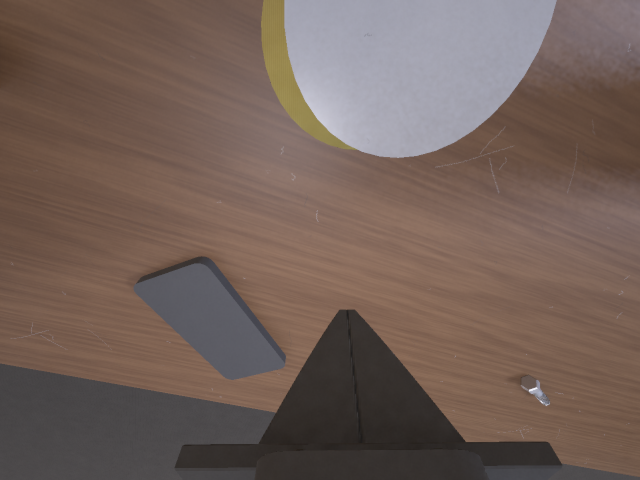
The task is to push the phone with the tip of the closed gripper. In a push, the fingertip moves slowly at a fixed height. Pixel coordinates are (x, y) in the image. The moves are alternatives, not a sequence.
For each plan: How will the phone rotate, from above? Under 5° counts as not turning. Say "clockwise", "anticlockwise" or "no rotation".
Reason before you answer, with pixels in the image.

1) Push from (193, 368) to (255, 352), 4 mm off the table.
Center of mass: (219, 327)
Looking along the push, its line passes 46 mm right of the center of mass.
Pushing on the right turns it counterclockwise.
Answer: anticlockwise

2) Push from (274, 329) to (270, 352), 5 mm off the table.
Center of mass: (219, 327)
Looking along the push, its line passes 51 mm left of the center of mass.
Pushing on the left turns it clockwise.
Answer: clockwise

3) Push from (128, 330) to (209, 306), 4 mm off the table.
Center of mass: (219, 327)
Looking along the push, its line passes 28 mm left of the center of mass.
Pushing on the left turns it clockwise.
Answer: clockwise
